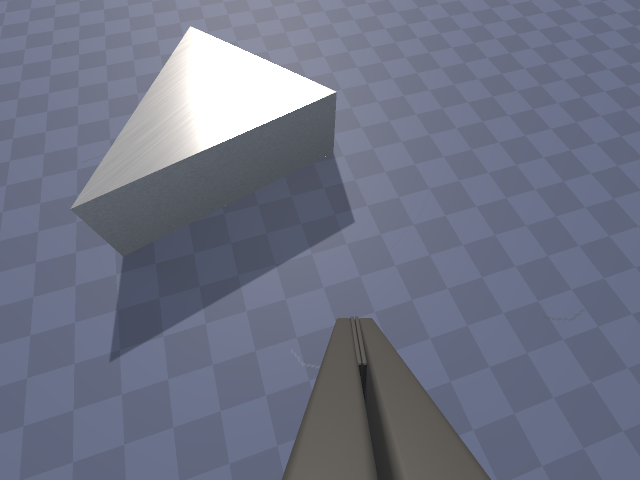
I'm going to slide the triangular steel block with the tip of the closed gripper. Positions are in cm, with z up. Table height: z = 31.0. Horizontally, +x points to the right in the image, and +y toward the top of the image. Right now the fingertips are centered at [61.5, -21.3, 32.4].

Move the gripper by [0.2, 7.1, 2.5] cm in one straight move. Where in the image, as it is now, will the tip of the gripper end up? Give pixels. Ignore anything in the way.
[356, 73]

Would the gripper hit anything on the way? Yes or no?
No

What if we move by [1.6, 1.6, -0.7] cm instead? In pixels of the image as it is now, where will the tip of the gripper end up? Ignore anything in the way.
[401, 287]

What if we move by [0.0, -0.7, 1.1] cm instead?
[359, 354]

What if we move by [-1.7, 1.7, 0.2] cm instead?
[290, 269]

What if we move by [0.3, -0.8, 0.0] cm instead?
[368, 365]

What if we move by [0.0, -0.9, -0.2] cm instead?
[354, 370]
